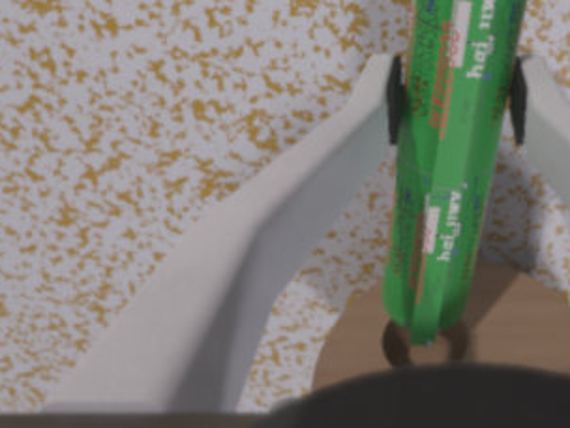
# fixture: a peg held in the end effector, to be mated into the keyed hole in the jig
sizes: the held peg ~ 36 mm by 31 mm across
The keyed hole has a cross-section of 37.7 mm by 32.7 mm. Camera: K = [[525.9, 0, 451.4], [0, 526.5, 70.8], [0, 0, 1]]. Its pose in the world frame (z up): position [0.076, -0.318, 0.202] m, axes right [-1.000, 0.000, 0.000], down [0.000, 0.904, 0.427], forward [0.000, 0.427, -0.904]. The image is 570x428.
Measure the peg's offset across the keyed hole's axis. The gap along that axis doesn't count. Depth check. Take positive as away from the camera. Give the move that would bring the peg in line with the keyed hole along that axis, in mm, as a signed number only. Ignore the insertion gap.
-1.5
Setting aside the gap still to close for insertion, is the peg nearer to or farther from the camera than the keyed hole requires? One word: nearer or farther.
farther
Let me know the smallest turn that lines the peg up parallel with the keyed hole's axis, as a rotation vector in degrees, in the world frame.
[0, 0, 8]
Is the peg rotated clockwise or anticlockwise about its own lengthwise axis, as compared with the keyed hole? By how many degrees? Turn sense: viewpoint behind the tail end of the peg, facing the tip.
0 degrees
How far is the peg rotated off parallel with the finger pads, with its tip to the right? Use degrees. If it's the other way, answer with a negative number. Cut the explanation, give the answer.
-8
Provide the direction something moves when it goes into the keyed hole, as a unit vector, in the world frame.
[0.00, 1.00, 0.00]
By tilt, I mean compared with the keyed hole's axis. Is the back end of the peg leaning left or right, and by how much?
Right, 8°
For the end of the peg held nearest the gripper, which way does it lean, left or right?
right
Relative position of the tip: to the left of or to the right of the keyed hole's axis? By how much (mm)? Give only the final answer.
Right, 0.2 mm
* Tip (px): (424, 295)
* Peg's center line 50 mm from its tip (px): (441, 183)
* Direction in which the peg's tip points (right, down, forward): [-0.13, 0.90, 0.42]
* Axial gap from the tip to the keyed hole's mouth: 20.6 mm
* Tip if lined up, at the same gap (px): (424, 298)
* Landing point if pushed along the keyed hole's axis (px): (425, 334)
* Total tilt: 8 degrees
